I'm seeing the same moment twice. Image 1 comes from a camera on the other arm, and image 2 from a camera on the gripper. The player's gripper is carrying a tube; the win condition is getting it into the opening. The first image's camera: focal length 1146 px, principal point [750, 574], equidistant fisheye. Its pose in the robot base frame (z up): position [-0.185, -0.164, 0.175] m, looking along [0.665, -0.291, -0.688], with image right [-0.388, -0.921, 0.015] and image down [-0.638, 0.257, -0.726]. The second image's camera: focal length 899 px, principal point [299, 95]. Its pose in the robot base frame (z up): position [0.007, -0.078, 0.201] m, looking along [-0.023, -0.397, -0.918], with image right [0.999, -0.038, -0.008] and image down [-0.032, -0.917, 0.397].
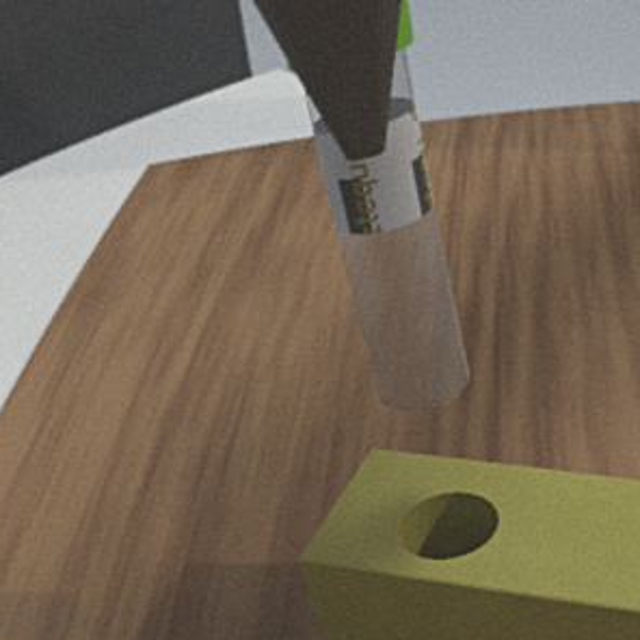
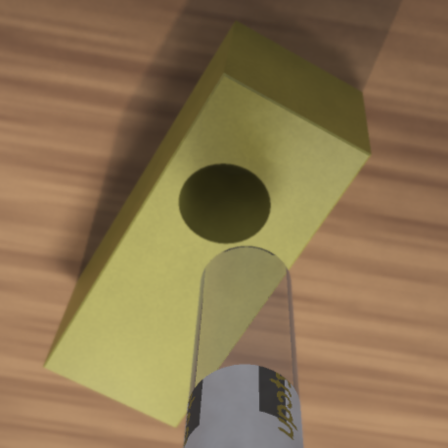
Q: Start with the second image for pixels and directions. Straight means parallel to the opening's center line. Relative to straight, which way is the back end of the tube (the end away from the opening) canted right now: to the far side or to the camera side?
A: Camera side
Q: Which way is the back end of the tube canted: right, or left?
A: It's canted right.
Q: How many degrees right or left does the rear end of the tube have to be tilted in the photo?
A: 2.7° left.
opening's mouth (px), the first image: [448, 524]
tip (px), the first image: [425, 389]
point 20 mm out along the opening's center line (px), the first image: [431, 441]
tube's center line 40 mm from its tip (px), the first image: [378, 187]
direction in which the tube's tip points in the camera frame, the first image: [0.05, 0.75, 0.66]
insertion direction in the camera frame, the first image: [-0.01, 0.73, 0.69]
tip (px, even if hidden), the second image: [246, 283]
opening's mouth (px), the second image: [224, 204]
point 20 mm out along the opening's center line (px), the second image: [215, 256]
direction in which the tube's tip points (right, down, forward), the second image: [-0.05, -0.35, 0.93]
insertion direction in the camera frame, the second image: [0.01, -0.40, 0.92]
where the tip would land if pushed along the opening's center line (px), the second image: [254, 208]
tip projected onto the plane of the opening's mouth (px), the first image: [447, 504]
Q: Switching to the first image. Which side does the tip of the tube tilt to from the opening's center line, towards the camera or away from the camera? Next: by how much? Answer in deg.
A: towards, 3.1 degrees
